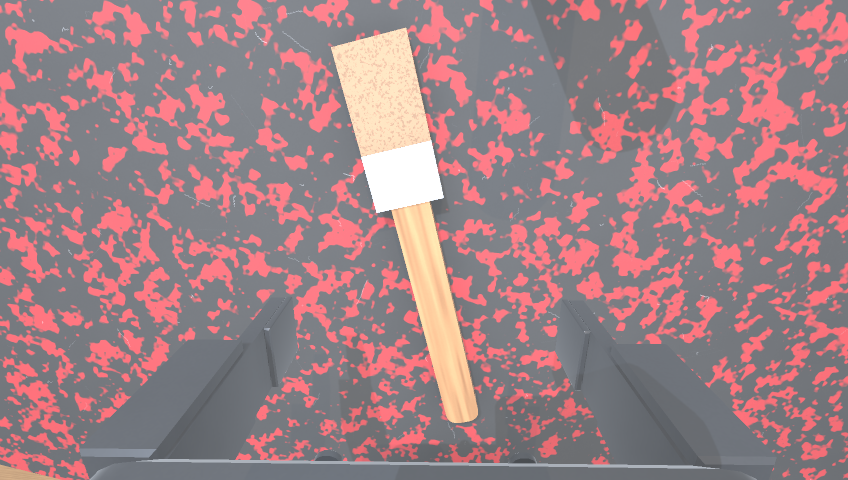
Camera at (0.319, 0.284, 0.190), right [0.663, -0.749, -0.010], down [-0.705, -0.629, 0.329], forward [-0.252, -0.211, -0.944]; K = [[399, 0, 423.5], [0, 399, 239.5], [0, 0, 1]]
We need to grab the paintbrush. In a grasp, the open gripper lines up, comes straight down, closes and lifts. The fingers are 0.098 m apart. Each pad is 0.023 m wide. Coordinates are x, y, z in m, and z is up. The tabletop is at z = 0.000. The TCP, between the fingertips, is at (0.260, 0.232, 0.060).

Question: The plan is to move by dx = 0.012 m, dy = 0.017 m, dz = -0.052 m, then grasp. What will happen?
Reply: It's held firmly, and lifts cleanly.
